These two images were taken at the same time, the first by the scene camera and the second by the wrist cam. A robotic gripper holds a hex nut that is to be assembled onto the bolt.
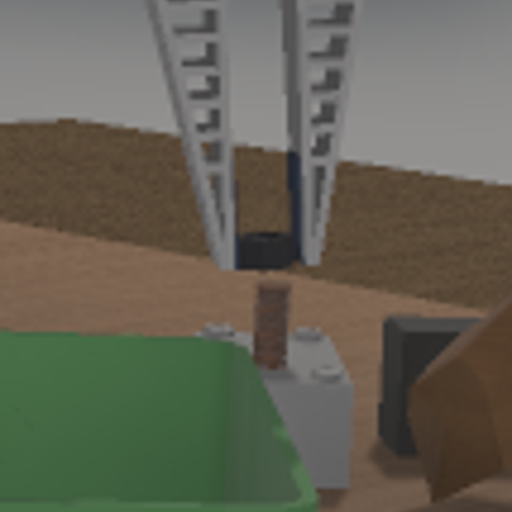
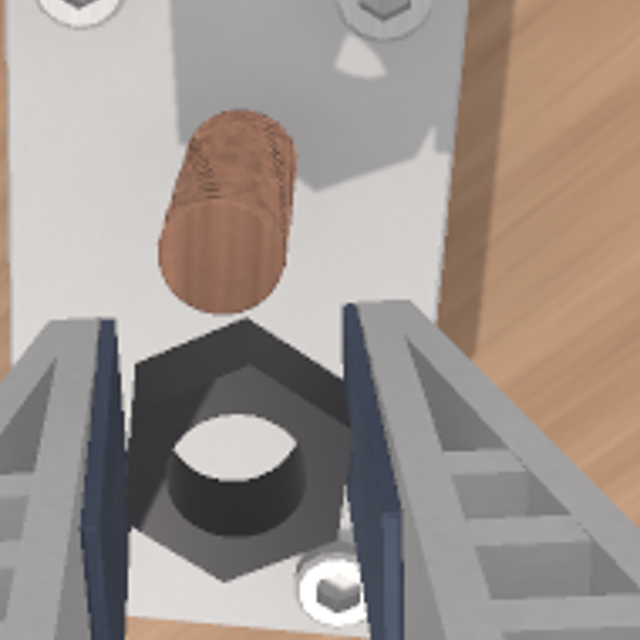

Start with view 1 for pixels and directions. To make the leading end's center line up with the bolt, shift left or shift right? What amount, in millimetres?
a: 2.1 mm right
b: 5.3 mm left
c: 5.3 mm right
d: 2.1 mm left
a
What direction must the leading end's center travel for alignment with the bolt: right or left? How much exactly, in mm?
2.1 mm right
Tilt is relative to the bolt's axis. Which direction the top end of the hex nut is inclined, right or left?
It is inclined to the left.
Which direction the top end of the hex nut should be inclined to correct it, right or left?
It should be inclined to the right.
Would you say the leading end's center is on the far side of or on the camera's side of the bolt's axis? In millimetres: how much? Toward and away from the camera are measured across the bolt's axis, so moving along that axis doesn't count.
9.9 mm to the far side
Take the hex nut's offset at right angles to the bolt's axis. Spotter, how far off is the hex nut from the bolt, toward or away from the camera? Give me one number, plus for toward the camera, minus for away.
-9.9 mm
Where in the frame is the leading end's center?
(264, 266)
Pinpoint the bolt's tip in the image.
(273, 283)
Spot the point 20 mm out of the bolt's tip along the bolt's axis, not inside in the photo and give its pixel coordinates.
(278, 192)
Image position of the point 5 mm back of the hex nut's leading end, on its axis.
(263, 244)
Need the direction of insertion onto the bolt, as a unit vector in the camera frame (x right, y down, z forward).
[-0.06, 1.00, 0.04]
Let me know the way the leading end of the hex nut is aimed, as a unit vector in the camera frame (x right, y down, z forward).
[0.04, 1.00, 0.05]
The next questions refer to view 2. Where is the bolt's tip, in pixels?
(220, 259)
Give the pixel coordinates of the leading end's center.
(233, 422)
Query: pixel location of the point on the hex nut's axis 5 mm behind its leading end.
(235, 462)
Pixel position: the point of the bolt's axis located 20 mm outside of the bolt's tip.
(189, 411)
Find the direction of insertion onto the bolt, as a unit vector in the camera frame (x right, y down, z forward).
[0.16, -0.42, 0.89]
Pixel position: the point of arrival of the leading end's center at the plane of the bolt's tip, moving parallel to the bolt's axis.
(235, 407)
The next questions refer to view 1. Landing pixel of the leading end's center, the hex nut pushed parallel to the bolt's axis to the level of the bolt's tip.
(264, 276)
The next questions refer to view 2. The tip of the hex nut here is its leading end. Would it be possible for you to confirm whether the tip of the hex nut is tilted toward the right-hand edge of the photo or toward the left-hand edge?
It is tilted toward the left-hand edge.
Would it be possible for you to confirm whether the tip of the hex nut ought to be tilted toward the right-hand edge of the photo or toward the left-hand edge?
It ought to be tilted toward the right-hand edge.
